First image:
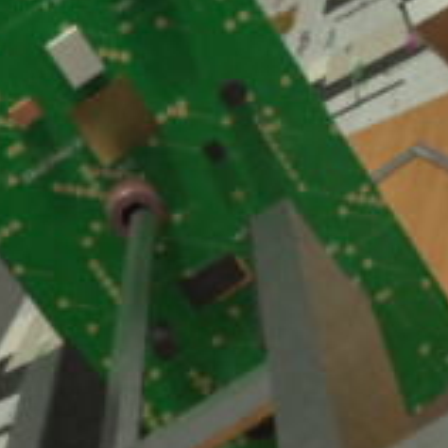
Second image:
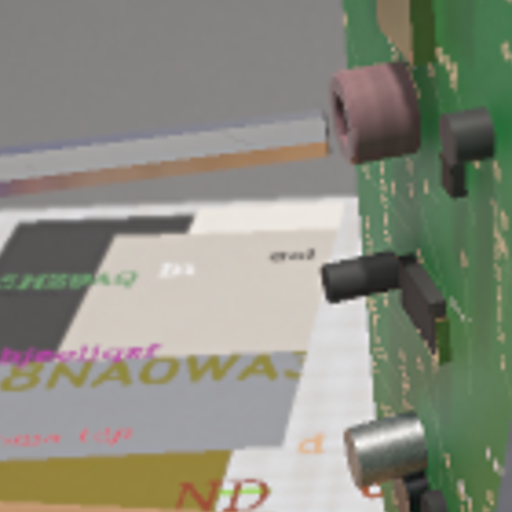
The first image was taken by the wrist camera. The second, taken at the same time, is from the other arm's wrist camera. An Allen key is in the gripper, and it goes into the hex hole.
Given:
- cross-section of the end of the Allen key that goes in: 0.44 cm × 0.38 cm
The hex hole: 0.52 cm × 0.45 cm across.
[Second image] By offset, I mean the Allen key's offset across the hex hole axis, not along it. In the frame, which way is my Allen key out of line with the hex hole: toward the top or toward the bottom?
bottom

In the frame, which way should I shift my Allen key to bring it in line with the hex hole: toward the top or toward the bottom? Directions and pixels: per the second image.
top

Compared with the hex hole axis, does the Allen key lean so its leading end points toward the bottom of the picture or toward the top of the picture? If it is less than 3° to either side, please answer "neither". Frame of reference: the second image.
Down

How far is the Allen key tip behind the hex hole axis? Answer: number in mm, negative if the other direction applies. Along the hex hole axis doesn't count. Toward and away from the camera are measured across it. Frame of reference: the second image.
0

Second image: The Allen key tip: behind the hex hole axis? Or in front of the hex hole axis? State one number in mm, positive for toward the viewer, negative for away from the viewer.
0

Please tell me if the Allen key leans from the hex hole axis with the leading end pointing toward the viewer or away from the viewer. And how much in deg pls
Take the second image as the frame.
9° toward
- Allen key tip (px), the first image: [144, 219]
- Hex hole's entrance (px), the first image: [136, 216]
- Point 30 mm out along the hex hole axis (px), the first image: [158, 285]
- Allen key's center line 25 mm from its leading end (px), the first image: [136, 295]
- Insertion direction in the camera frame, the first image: [-0.15, -0.17, 0.97]
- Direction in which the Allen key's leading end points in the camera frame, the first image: [0.00, -0.27, 0.96]
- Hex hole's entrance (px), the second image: [341, 119]
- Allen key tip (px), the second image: [328, 132]
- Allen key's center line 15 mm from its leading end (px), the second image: [159, 153]
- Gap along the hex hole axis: 1 mm
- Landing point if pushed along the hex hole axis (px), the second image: [343, 129]
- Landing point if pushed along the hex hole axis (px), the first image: [143, 216]

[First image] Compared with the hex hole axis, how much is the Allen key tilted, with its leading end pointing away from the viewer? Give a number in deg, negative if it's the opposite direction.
-3

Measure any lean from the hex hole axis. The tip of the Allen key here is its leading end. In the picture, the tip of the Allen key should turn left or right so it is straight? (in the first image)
left
